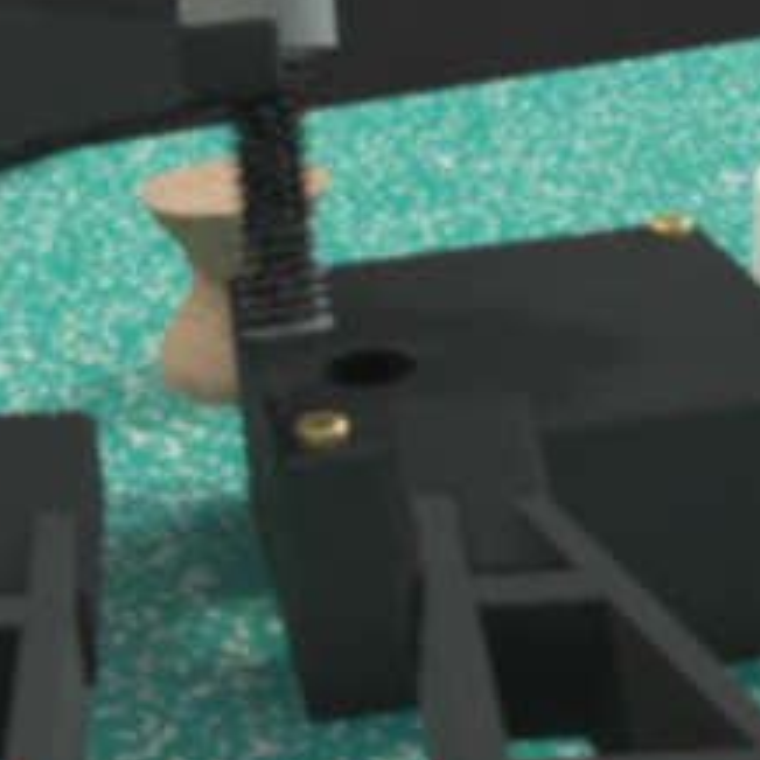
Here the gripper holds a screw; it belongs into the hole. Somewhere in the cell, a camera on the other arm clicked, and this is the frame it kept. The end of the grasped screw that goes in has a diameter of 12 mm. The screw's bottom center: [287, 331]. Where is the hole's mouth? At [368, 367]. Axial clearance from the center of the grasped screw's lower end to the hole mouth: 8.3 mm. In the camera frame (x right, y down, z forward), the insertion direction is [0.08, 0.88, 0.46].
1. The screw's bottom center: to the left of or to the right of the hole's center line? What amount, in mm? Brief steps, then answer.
Bottom at [287, 331], hole at [368, 367]
Gap along the axis ≈ 8.3 mm
Pushed straight in, it lands at [292, 391]
Its miss has a component of 77.6 px to the left
Scale that way ≈ 7.75 px/mm
Offset = 77.6 / 7.75 = 10.0 mm
Answer: left, 10.0 mm
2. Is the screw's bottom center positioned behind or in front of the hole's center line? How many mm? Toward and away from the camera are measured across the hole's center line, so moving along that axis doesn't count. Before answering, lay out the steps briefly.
Bottom at [287, 331], hole at [368, 367]
Gap along the axis ≈ 8.3 mm
Pushed straight in, it lands at [292, 391]
Its miss has a component of 17.2 px toward the viewer
Scale that way ≈ 3.0 px/mm
Offset = 17.2 / 3.0 = 5.7 mm
Answer: in front, 5.7 mm
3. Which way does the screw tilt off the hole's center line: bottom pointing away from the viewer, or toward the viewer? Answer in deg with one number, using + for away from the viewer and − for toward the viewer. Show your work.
If it were straight, the screw would be seen about 69° from end-on
It's seen about 85° from end-on
Its rear end leans 85 - 69 = 16° away from the viewer, so its bottom points toward the viewer
Answer: -16
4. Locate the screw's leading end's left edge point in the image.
[241, 335]
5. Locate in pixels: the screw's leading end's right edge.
[332, 326]
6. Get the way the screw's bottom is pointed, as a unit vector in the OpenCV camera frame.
[0.09, 0.98, 0.19]
